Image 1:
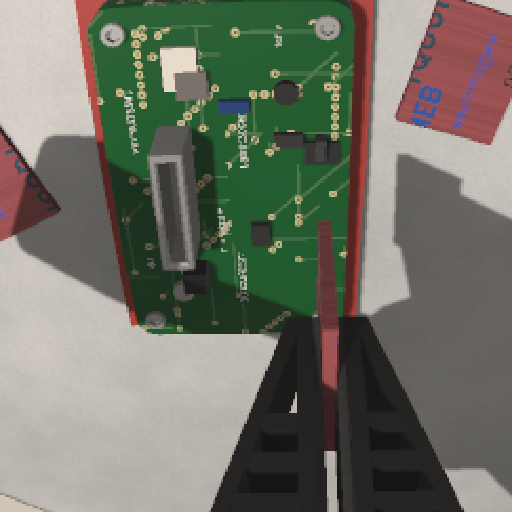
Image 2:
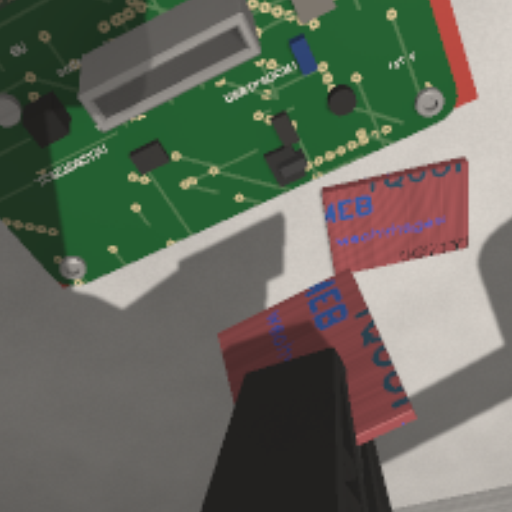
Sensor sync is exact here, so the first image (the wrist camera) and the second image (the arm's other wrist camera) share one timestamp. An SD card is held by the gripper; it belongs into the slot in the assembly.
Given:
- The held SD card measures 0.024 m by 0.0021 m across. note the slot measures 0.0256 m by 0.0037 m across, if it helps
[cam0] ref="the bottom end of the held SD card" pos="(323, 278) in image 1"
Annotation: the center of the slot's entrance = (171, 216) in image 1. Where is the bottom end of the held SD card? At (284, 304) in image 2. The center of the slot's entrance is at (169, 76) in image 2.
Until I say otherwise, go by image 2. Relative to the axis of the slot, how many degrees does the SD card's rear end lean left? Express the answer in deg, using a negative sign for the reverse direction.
-5
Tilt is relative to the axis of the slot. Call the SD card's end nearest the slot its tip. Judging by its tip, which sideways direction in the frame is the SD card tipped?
Left
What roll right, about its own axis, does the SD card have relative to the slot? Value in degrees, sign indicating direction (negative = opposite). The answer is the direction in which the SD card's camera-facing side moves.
0
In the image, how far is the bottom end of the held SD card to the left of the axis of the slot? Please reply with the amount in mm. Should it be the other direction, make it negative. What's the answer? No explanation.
-13.0
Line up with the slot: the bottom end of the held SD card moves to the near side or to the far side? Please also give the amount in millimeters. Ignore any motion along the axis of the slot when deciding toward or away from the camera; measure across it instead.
28.3 mm to the near side
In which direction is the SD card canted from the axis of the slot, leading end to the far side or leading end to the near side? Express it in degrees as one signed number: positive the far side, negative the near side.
2
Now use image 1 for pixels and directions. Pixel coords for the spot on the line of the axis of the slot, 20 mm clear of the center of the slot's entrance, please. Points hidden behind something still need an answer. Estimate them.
(159, 274)
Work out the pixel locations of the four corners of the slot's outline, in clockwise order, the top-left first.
(156, 164), (174, 164), (186, 264), (170, 264)
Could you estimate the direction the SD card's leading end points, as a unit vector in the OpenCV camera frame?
[-0.01, -0.62, 0.79]
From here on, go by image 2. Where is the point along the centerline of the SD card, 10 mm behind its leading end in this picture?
(298, 345)
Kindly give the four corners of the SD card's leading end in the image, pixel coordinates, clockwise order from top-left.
(217, 332), (349, 266), (353, 275), (222, 340)
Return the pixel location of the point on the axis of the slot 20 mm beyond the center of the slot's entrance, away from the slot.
(174, 144)
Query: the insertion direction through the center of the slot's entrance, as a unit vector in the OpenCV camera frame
[-0.13, -0.73, 0.67]
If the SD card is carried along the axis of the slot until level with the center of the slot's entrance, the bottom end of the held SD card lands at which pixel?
(267, 213)
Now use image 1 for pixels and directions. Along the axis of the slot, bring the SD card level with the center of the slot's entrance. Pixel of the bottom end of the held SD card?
(319, 204)
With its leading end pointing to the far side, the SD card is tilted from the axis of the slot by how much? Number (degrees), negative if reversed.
5
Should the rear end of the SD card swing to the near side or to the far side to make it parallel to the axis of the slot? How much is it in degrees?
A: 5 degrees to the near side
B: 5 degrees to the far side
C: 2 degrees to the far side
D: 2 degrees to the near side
B
